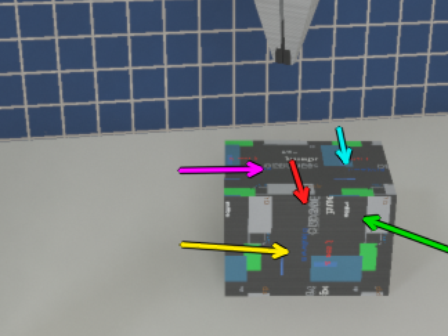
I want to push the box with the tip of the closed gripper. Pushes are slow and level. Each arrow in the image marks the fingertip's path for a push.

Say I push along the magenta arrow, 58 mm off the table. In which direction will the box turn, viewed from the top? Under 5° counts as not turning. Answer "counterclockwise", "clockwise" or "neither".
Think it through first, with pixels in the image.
The push goes from [180, 170] to [260, 169].
In the image, it goes mostly right.
The center of mass is at [305, 216]. Projected to the push's height, it's at [306, 187].
The push's line passes above the center of mass.
Pushing right, above the center of mass, turns it clockwise.
Answer: clockwise
